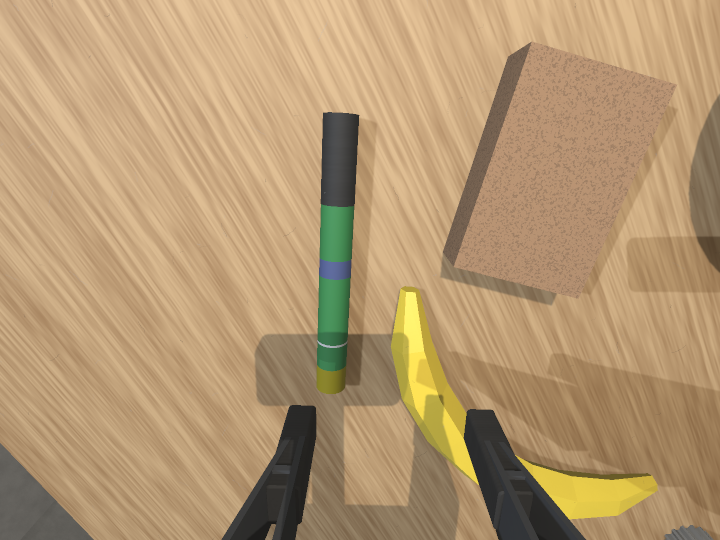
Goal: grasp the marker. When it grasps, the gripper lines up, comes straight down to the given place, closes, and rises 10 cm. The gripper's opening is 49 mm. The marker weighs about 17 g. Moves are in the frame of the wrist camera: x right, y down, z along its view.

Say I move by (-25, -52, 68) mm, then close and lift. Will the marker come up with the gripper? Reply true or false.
true
